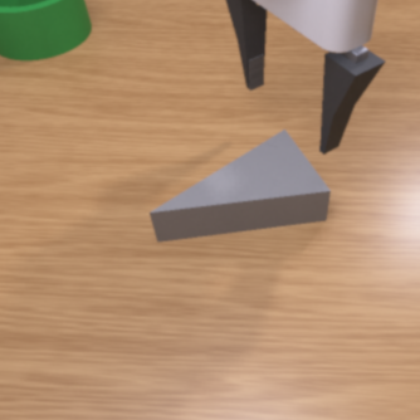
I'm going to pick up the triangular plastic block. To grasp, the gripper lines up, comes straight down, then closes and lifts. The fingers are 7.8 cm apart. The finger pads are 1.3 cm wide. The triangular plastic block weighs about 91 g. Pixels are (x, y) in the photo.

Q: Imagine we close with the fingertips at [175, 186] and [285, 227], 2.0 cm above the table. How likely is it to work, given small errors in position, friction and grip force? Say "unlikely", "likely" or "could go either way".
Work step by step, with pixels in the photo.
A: Way in: clear.
The fingers overlap it by 1.1 cm from their tips.
Width at the pads: 4.4 cm
Once gripped, the pads press on it about 15° from head-on.
Weight: about 91 g
Center of mass: [257, 190], 2.5 cm horizontally from the middle of where it's gripped
The pads can hold that.
Answer: likely
